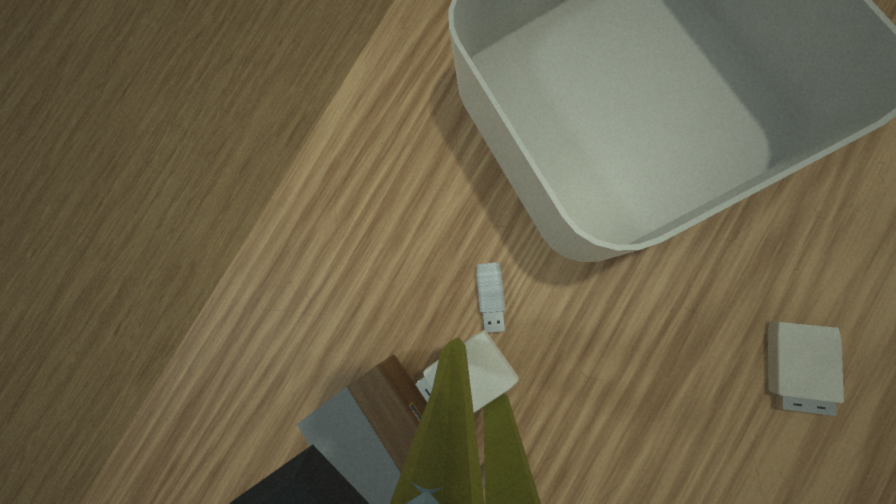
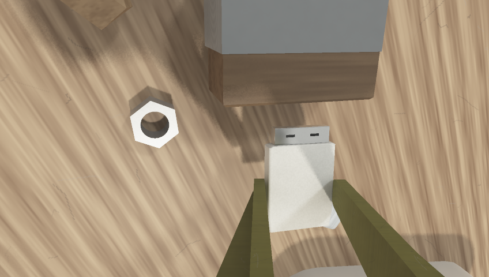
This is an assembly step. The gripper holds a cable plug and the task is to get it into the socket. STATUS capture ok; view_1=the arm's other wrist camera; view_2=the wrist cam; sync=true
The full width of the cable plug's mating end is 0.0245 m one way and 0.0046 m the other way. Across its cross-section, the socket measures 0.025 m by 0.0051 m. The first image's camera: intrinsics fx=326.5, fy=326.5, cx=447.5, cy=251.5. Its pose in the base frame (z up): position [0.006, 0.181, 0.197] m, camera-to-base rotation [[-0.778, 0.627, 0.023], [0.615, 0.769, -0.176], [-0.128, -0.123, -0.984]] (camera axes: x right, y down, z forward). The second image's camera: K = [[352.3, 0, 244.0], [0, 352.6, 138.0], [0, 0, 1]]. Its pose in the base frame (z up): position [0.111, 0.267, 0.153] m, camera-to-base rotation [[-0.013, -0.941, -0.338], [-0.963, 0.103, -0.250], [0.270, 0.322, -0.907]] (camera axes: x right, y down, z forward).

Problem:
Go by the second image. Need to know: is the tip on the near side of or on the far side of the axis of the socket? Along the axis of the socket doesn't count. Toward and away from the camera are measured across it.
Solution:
Near side

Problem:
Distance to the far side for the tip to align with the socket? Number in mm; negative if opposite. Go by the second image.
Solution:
1.2

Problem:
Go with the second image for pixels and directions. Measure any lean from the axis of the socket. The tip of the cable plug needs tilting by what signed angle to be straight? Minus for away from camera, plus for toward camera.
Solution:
+7.1°

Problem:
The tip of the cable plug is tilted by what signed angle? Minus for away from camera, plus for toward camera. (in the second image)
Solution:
-7.1°

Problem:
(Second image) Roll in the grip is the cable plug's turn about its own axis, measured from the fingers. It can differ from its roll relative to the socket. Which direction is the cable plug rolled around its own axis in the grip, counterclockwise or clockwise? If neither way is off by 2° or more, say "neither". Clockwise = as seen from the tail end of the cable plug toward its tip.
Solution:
Clockwise

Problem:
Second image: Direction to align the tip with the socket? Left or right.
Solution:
Left

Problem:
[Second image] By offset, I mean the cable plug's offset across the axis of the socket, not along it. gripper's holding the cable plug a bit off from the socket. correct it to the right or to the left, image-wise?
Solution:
to the left

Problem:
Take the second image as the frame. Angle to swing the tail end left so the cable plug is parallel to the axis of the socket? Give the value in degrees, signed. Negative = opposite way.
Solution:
1.7

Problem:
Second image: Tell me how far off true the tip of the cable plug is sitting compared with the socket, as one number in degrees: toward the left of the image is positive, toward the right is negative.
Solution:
1.7°

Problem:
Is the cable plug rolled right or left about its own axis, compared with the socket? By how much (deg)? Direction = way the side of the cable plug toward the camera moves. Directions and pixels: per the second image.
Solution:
Left, 1.5°
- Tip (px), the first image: x=429, y=403
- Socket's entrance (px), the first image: x=425, y=425
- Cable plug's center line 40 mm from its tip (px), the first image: x=492, y=360
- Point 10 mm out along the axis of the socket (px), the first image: x=440, y=414
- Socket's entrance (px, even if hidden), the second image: x=278, y=100
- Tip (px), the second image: x=300, y=126
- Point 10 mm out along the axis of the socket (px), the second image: x=277, y=123
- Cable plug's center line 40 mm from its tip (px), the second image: x=297, y=214
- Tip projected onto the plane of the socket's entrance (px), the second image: x=302, y=102
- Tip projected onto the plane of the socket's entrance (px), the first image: x=413, y=415

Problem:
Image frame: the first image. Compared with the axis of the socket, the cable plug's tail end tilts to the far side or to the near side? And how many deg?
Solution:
Near side, 6.9°

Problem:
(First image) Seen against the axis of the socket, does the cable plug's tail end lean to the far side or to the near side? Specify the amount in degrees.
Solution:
Near side, 6.9°

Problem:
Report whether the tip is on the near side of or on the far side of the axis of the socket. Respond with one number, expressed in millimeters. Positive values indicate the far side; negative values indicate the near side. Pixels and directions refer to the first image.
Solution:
-6.4

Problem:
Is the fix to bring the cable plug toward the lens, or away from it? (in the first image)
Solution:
Away from the lens, 6.4 mm.
